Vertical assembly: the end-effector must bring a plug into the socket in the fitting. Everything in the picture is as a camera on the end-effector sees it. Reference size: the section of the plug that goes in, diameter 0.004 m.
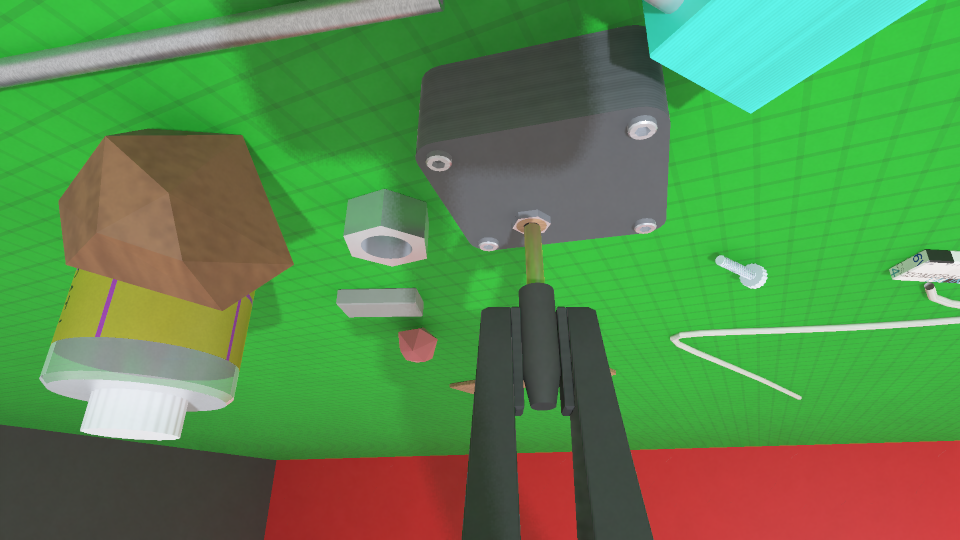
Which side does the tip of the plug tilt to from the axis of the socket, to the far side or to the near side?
far side

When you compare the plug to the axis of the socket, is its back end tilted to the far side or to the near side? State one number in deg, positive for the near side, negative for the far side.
8

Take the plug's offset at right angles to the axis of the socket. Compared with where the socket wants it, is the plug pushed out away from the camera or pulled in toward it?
Pulled in

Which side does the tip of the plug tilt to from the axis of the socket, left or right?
left

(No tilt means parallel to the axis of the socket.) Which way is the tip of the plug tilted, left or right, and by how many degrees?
Left, 2 degrees
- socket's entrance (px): (531, 226)
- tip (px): (532, 226)
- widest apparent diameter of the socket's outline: 16 px
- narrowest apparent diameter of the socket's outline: 8 px
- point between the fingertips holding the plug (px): (537, 311)
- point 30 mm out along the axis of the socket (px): (533, 334)
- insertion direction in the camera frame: [0.02, -0.92, 0.40]
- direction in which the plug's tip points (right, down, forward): [0.00, -0.85, 0.52]
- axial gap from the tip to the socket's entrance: 7 mm
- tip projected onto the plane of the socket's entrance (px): (531, 201)
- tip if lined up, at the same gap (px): (531, 249)
